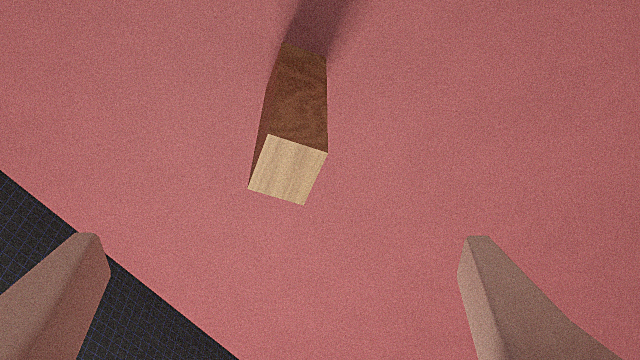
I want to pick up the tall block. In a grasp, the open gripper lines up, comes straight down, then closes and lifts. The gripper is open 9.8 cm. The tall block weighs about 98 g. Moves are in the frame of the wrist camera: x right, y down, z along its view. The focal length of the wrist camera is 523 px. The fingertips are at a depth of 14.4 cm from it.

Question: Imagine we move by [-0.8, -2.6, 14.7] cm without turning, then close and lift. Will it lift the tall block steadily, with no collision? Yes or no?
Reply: Yes
